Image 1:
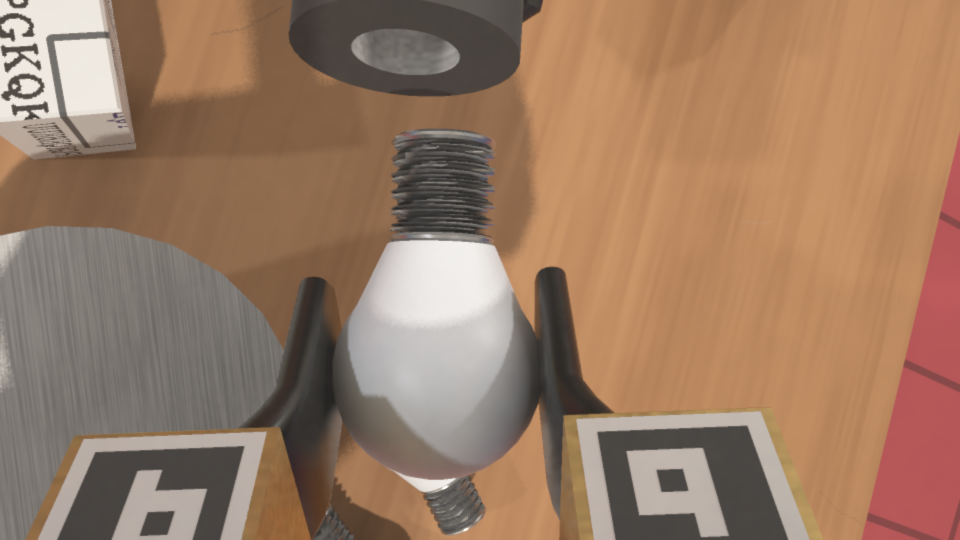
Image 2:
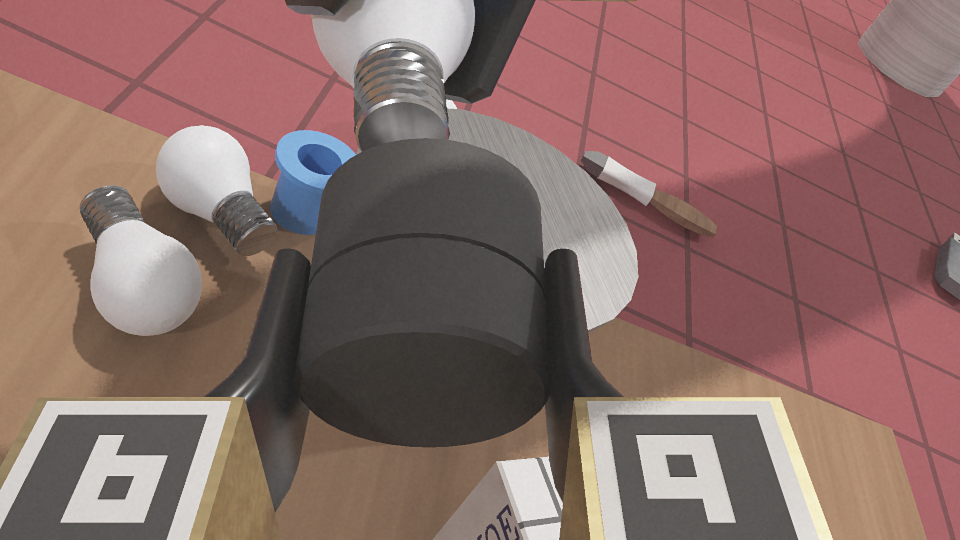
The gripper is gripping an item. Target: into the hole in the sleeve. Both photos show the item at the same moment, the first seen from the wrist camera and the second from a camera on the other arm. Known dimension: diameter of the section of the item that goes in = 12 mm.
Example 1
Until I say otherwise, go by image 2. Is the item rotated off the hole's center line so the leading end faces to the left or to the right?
right
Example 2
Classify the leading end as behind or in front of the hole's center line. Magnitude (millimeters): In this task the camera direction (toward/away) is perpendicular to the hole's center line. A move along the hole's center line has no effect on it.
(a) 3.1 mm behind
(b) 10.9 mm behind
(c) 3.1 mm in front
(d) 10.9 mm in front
c
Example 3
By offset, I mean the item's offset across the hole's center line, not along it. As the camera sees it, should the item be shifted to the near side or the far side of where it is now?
the far side
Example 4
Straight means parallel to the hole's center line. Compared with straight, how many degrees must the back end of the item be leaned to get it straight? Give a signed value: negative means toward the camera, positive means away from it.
-4°
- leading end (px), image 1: (444, 139)
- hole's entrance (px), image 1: (405, 53)
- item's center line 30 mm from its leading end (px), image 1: (436, 407)
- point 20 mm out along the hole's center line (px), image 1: (391, 223)
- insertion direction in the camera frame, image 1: [0.06, -0.98, 0.17]
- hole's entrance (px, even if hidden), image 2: (431, 217)
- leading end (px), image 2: (402, 137)
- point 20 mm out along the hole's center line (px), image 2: (436, 102)
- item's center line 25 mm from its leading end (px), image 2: (394, 19)
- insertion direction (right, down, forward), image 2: [0.00, 0.81, -0.59]
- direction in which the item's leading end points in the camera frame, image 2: [0.11, 0.77, -0.63]
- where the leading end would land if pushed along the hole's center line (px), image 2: (397, 197)
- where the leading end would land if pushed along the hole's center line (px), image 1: (450, 56)
